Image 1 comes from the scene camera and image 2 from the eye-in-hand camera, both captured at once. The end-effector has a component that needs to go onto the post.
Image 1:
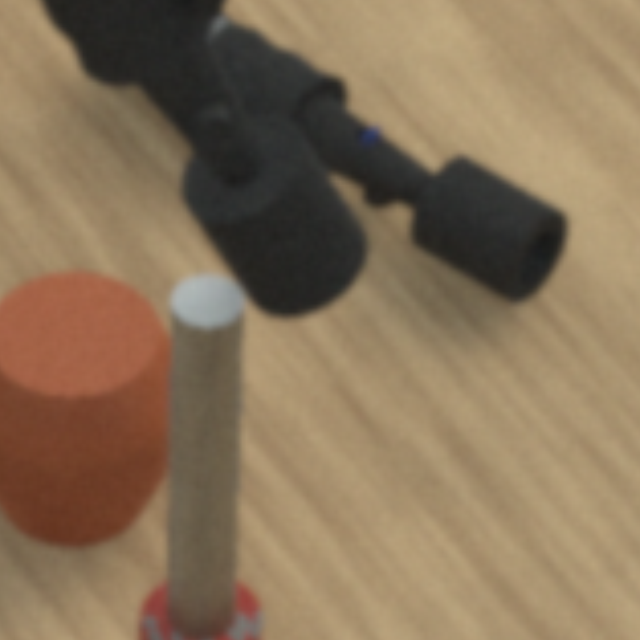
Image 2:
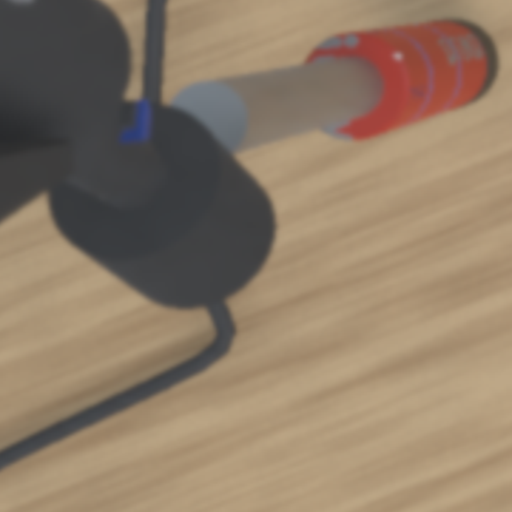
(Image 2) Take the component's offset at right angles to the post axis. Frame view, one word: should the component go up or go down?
up

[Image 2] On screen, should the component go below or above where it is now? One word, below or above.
above

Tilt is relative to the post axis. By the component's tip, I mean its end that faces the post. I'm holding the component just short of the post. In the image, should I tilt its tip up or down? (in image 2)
Up

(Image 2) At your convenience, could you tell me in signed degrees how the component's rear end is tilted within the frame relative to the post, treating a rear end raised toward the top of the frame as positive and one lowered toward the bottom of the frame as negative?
+24°

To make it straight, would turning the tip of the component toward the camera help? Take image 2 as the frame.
Yes

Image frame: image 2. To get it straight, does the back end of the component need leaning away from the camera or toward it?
Away from the camera

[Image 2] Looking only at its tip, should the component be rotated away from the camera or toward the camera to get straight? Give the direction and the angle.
Toward the camera, 9°
